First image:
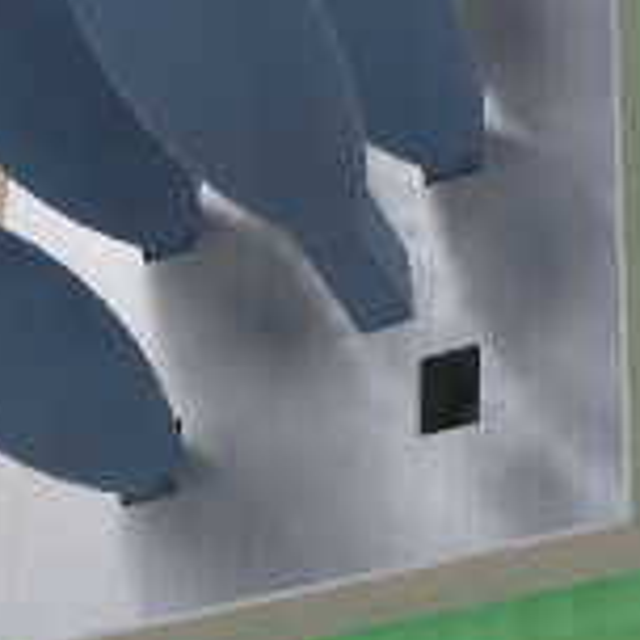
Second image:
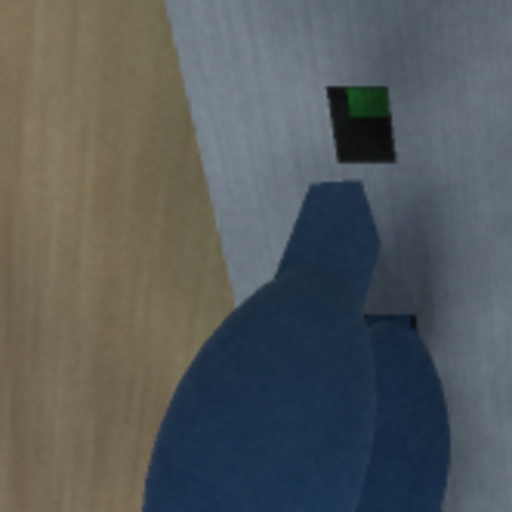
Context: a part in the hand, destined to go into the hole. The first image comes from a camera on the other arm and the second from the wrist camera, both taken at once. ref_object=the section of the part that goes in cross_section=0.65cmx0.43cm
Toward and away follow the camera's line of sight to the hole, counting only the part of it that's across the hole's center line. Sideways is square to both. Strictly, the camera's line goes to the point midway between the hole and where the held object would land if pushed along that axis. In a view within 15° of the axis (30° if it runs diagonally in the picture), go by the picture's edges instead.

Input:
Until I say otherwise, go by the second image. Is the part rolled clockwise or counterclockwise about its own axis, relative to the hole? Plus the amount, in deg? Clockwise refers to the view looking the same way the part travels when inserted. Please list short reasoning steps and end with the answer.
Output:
Across its tip, its midline runs from x=322, y=214 to x=372, y=211
Matched to the hole, that would run from x=321, y=211 to x=373, y=214
So it's rolled about 8° counterclockwise
Answer: 8 degrees counterclockwise
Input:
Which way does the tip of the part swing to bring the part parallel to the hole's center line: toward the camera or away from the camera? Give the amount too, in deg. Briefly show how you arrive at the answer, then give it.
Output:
If it were straight, the part would be seen about 35° from end-on
It's seen about 39° from end-on
Its back end leans 39 - 35 = 4° away from the camera, so its tip points toward the camera
Answer: 4 degrees away
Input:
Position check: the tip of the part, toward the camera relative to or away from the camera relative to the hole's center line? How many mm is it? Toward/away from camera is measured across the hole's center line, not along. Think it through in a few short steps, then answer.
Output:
The second image: tip at x=347, y=212, hole at x=362, y=125
The first image: tip at x=386, y=295, hole at x=449, y=389
Let g be the gap along the axis, d the offset away from the second image's camera, and s the offset to the right in the second image
s ≈ 0.5 mm
In the second image it looks 7.1 mm out along the axis: 0.53 g + 0.85 d = 7.1
In the first image it looks 1.0 mm across the axis (right is positive): 0.79 d - 0.61 s = 1.0
Solving: g = 10.7 mm, d = 1.7 mm
Answer: 1.7 mm away
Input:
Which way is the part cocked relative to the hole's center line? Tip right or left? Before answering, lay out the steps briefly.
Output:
Tip at x=347, y=212
30 mm back along its center line: x=256, y=477
If it were straight, that would be at x=286, y=466
The difference has a component of 27.2 px left
At about 15.26 px/mm, that's 27.2 / 15.26 = 1.8 mm
Its back end leans asin(1.8 / 30) = 3° that way, so its tip points right
Answer: right
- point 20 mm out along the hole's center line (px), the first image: x=323, y=244
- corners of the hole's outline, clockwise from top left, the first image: x=421, y=358, x=478, y=344, x=477, y=421, x=420, y=435
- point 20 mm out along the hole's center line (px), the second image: x=329, y=261
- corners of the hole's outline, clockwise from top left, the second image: x=328, y=88, x=385, y=88, x=394, y=161, x=339, y=161
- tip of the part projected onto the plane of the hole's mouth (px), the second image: x=363, y=143
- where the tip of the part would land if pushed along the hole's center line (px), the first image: x=450, y=370
